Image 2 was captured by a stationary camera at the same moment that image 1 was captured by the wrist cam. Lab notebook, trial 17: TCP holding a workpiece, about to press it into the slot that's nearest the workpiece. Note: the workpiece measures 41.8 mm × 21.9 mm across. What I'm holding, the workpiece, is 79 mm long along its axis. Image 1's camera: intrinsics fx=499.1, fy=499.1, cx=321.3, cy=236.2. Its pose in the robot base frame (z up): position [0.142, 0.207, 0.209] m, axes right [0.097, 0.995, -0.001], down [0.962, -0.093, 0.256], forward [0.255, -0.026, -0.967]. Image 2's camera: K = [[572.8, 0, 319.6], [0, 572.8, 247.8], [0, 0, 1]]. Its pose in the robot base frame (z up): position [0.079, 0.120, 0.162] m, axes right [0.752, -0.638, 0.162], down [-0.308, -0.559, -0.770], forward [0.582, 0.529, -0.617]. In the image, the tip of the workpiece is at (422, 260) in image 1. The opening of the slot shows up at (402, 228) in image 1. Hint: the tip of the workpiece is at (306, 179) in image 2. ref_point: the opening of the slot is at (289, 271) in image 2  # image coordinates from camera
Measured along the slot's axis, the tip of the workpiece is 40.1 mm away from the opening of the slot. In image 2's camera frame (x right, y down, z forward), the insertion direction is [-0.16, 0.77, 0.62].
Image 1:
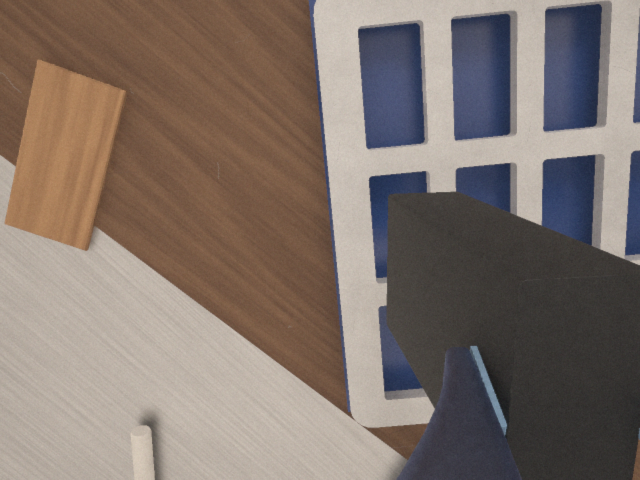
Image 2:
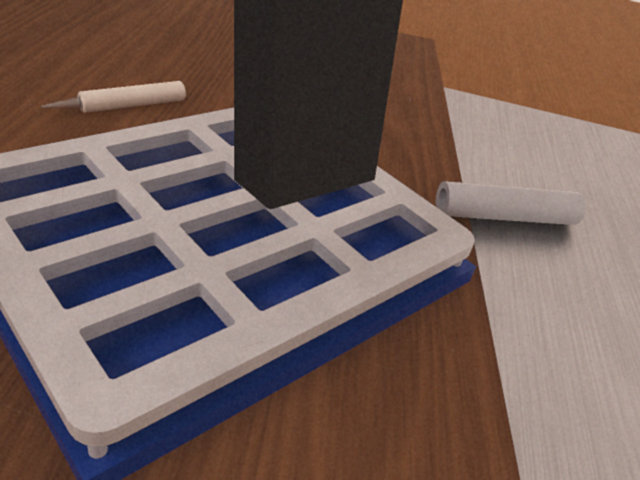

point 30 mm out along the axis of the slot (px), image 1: (416, 251)
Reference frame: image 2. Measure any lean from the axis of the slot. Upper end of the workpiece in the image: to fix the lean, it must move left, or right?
right
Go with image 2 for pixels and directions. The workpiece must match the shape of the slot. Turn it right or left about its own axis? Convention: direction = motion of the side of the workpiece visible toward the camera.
right
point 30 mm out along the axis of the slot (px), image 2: (301, 204)
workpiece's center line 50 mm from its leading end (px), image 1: (494, 328)
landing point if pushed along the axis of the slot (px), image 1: (402, 228)
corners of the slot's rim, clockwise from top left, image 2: (223, 272), (314, 237), (352, 270), (260, 312)
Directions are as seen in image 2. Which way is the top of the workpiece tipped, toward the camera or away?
away
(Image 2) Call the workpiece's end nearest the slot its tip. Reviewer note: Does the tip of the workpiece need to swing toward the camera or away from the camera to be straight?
The tip needs to swing 4° away from the camera.
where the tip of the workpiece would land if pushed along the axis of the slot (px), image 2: (289, 271)
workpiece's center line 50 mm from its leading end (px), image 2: (319, 17)
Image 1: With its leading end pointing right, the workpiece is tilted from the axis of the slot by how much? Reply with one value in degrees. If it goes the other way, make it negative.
-6
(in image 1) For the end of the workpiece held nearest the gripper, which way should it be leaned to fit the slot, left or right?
left
